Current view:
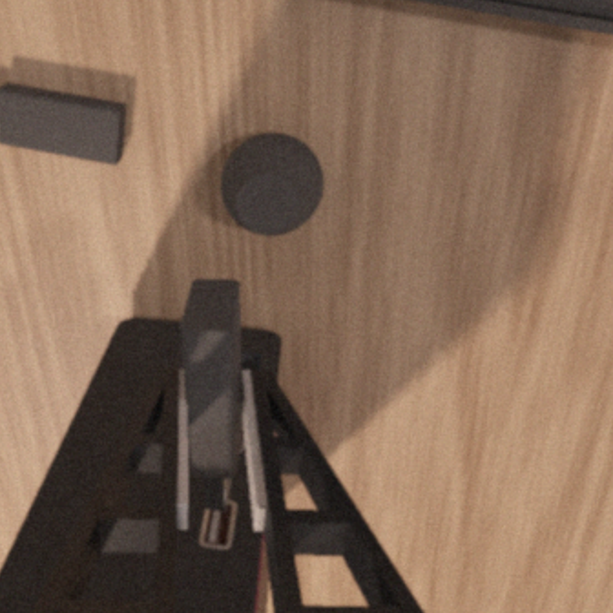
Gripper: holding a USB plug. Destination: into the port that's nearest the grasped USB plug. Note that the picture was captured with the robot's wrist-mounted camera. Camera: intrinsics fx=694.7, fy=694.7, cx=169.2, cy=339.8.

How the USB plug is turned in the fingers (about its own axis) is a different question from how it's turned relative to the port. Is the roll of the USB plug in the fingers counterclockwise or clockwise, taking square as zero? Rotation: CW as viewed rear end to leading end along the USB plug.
Clockwise
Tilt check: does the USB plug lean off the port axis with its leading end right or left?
Right
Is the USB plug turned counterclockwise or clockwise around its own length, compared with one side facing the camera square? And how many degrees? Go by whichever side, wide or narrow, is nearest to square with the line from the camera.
Clockwise, 8.6°
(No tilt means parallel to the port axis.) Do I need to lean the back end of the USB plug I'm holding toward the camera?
No.
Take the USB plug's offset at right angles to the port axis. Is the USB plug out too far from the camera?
No
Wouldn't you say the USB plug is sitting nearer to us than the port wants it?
Yes
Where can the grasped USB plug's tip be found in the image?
(219, 489)
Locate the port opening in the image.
(218, 523)
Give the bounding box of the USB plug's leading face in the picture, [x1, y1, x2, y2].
[205, 468, 232, 512]
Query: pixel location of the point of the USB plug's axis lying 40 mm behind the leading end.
(212, 340)
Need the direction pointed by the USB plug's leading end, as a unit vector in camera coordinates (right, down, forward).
[0.07, 0.80, 0.59]
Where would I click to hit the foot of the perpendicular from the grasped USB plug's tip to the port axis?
(220, 482)
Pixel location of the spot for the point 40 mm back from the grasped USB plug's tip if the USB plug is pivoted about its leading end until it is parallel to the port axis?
(226, 332)
